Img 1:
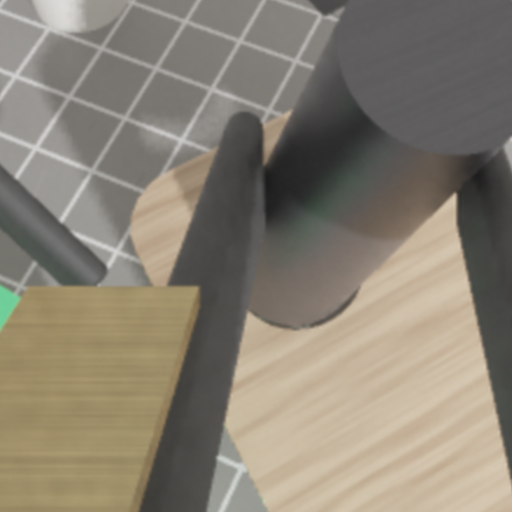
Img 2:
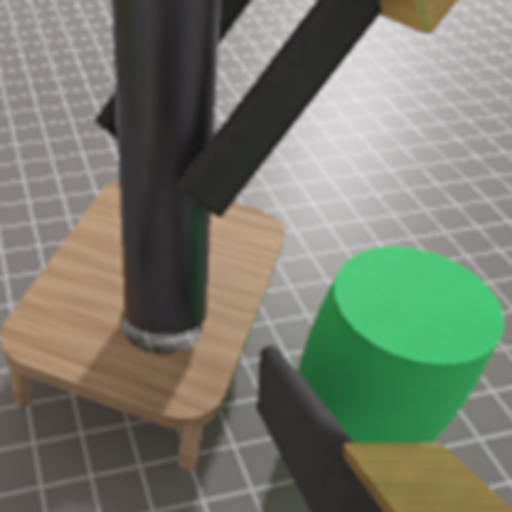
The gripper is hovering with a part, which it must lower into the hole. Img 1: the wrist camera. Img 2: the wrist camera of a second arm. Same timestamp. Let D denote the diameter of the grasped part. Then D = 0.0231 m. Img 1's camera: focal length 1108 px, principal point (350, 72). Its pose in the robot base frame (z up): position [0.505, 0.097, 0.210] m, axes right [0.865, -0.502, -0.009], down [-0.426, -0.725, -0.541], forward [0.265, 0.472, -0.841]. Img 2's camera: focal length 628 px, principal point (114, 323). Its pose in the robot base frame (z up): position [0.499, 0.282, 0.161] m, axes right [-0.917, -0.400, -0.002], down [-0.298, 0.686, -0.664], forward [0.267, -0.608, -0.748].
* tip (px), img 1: (292, 258)
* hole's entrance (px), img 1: (298, 265)
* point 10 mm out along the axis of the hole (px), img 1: (295, 241)
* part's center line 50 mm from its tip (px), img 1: (364, 159)
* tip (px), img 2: (165, 312)
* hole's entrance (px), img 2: (161, 322)
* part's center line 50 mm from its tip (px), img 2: (165, 129)
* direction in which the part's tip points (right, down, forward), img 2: [0.04, 0.84, 0.53]
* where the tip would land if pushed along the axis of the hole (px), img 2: (164, 322)
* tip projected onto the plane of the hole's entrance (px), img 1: (293, 268)
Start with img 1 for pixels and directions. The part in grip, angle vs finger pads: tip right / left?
left
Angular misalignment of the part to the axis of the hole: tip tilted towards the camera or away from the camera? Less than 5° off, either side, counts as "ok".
away
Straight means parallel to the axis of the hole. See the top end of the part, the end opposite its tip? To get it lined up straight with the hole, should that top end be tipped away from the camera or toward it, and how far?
Away from the camera, 10 degrees.
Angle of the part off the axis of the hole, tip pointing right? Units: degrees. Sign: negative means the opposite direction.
-13
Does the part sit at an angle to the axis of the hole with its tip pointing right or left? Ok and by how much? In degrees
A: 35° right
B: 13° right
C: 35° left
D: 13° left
D
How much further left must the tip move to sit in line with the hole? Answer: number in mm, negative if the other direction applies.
-0.8
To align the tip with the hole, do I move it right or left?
right
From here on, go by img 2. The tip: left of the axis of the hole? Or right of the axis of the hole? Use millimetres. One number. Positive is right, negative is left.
0.9
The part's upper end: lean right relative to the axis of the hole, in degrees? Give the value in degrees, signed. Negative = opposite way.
-4
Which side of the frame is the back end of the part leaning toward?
Left
